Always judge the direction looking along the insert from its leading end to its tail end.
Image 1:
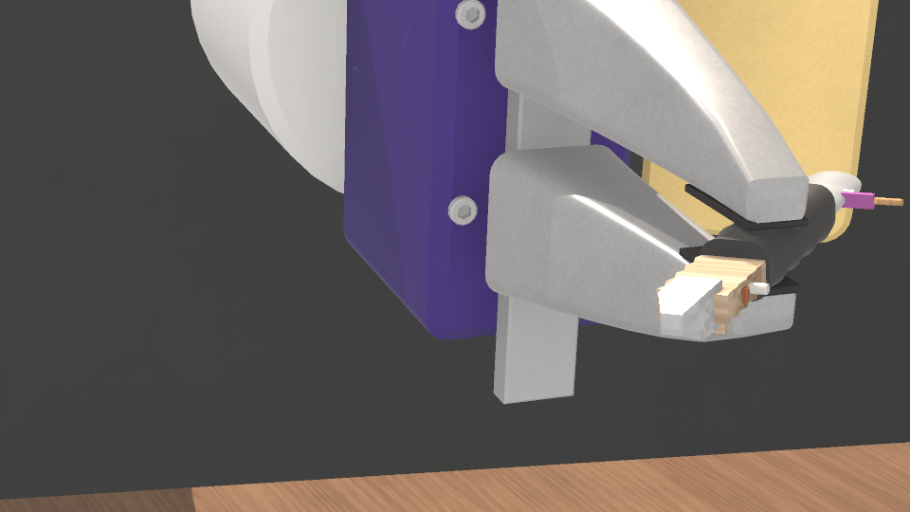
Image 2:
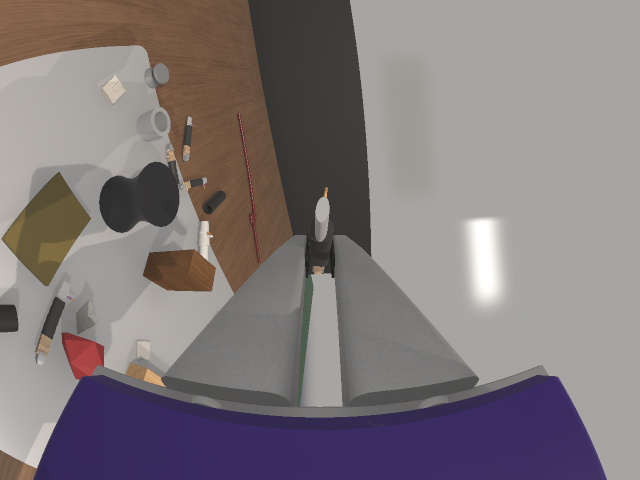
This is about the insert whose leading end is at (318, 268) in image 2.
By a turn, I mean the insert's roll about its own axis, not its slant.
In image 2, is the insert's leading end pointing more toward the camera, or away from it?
Away
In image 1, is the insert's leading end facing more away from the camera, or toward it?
Toward
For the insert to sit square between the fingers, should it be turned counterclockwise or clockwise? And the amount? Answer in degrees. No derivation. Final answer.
7.1° clockwise
